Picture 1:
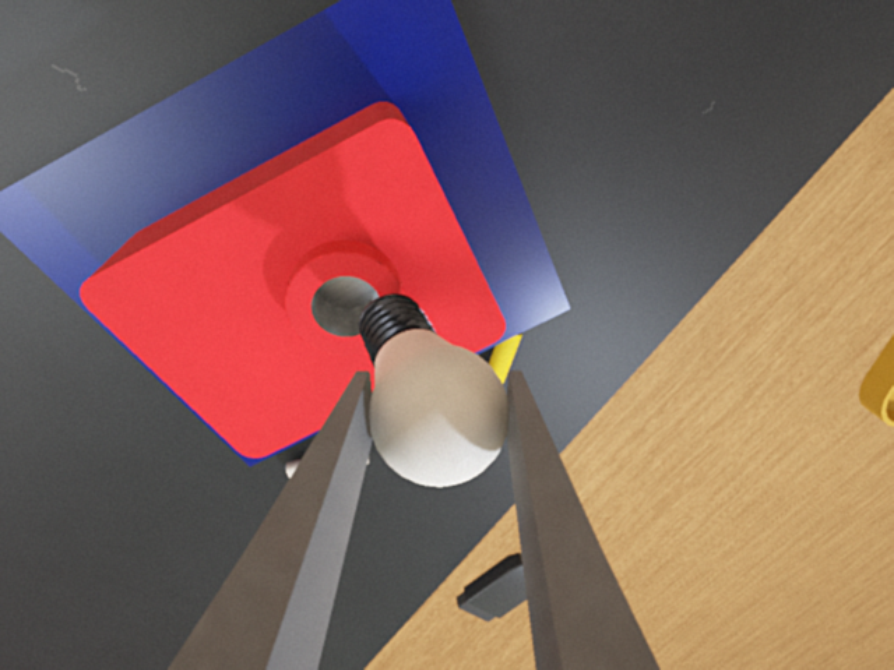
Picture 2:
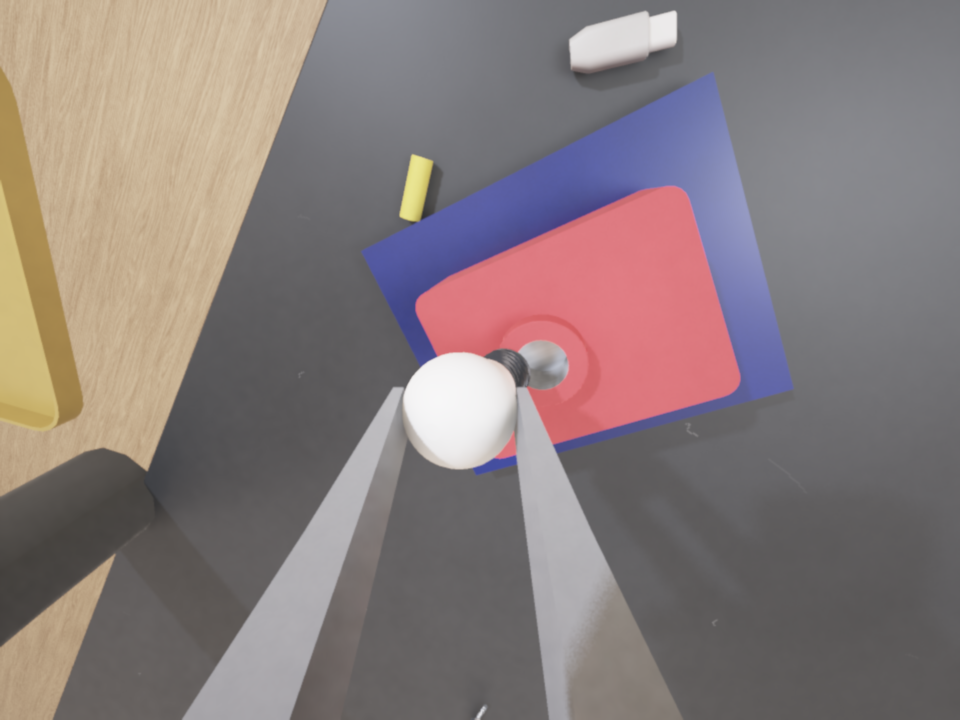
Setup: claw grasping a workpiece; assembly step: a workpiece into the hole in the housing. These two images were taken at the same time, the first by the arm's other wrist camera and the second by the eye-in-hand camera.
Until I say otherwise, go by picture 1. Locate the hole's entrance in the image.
[346, 307]

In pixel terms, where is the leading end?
[389, 320]

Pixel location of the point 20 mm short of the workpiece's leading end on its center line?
[415, 368]

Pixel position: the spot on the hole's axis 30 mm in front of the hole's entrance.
[345, 372]

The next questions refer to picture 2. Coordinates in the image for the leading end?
[506, 372]

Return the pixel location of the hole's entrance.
[541, 365]

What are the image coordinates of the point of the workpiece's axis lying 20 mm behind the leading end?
[483, 391]

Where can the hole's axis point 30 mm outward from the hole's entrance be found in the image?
[536, 406]

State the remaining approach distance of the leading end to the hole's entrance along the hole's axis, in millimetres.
8.4 mm

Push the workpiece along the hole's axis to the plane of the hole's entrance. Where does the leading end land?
[509, 362]

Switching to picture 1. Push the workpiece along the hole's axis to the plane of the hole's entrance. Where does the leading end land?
[387, 305]

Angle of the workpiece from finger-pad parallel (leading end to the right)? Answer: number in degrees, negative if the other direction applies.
-23.0

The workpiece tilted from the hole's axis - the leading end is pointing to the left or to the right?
left

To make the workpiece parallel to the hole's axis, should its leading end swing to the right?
yes

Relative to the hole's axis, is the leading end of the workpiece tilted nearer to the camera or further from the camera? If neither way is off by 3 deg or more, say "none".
nearer

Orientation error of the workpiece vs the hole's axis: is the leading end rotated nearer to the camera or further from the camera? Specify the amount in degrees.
5.5 deg nearer

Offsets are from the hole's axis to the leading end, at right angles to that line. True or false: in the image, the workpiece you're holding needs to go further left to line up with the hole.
True
